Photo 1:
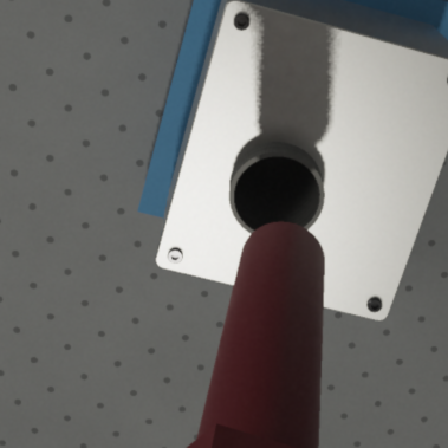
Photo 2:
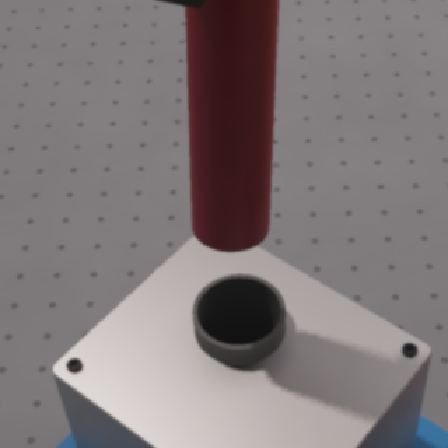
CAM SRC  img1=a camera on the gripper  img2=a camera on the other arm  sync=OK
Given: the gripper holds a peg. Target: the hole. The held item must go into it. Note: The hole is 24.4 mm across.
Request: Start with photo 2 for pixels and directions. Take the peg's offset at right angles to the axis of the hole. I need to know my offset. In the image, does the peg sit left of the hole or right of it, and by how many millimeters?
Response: Left of it, 1 mm
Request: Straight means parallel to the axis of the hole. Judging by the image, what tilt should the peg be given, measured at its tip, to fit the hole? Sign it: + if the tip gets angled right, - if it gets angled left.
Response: 3°
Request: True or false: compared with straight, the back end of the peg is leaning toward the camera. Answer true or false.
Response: false
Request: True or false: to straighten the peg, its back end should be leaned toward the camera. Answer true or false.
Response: true
